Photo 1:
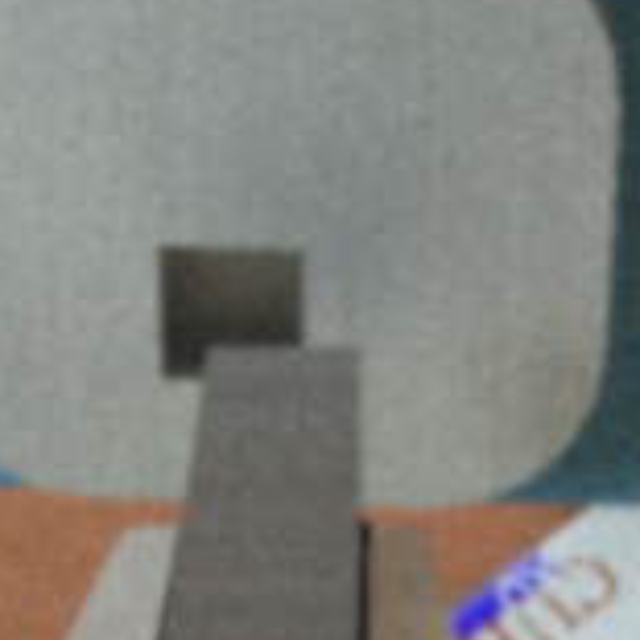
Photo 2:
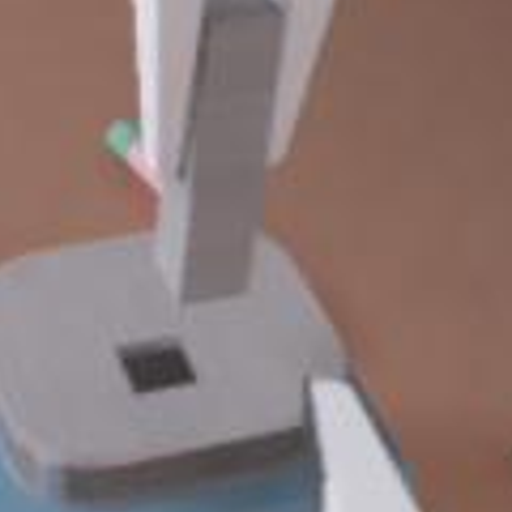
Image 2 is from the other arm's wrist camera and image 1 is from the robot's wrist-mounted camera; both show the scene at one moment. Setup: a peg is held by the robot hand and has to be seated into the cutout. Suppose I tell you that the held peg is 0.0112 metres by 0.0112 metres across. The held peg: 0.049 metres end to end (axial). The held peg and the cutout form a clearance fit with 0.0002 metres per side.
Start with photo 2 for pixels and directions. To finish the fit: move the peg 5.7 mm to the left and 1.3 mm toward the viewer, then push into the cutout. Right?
Not yet. Tilt the peg's rear end 2.8 deg to the left, pivoting on its leading end. Then make that move, and guide it straight in.
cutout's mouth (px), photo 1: (231, 315)
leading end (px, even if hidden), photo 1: (286, 411)
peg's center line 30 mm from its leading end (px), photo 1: (270, 613)
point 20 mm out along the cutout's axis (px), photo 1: (203, 417)
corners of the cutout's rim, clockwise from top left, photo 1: (157, 245), (304, 250), (303, 383), (160, 379)
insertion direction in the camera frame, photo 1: [0.05, -0.39, 0.92]
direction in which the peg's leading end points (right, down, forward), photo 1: [0.00, -0.41, 0.91]
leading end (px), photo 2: (199, 279)
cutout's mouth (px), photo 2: (158, 364)
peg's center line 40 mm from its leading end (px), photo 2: (226, 57)
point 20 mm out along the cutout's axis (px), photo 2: (162, 266)
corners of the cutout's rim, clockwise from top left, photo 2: (113, 347), (181, 333), (205, 381), (135, 395)
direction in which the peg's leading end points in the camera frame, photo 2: [-0.07, 0.77, 0.63]
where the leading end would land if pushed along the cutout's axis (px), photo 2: (195, 360)
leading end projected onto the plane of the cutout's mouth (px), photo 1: (303, 326)
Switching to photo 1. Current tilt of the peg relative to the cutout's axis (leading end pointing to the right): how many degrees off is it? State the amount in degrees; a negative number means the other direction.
-2.7
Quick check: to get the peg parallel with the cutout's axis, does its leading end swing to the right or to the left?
right
